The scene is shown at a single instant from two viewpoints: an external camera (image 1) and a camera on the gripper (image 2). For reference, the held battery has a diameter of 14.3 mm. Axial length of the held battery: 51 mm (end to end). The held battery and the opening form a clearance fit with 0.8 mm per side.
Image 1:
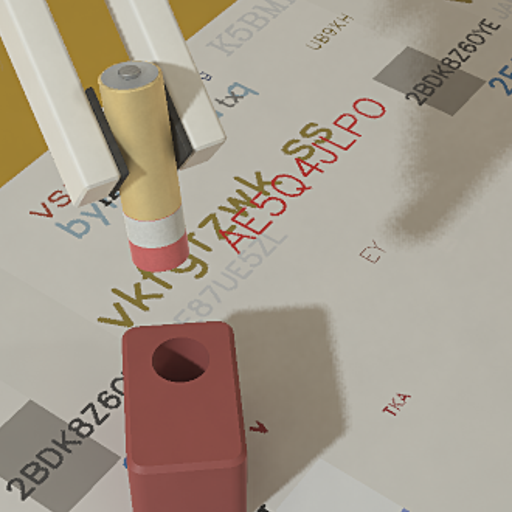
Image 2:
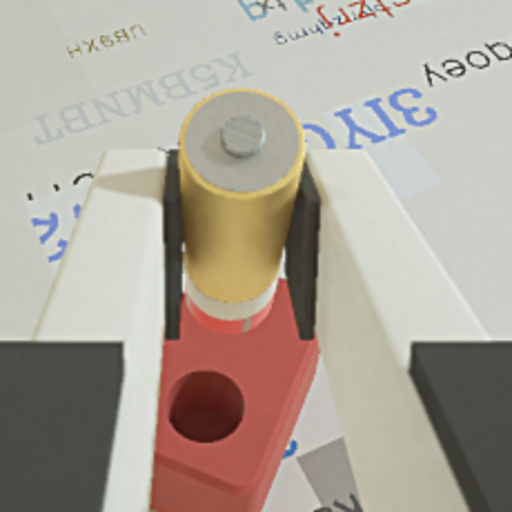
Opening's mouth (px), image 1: (180, 359)
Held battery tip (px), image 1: (160, 255)
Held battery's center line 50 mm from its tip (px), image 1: (129, 74)
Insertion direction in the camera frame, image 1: [-0.03, 0.65, 0.76]
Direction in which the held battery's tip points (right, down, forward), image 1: [0.07, 0.77, 0.63]
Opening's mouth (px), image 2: (205, 405)
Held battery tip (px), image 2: (229, 292)
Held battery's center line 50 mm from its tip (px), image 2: (242, 140)
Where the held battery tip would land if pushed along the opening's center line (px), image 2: (223, 406)
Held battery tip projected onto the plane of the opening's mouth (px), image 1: (168, 364)
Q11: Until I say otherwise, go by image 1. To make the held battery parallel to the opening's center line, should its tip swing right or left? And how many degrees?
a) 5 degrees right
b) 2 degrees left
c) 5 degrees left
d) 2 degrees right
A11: c
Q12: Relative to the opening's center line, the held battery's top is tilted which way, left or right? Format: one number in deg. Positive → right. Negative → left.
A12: -5
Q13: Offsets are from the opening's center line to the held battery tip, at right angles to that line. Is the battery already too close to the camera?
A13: Yes
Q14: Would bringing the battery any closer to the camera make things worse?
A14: Yes
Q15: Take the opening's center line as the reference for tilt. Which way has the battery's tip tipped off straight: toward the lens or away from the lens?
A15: Toward the lens, by 11°.
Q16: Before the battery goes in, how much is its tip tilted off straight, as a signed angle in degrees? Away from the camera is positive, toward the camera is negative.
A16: -11°
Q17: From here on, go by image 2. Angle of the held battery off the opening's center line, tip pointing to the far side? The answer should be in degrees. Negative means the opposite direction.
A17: +12
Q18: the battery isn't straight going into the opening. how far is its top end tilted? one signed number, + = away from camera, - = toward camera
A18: -12°
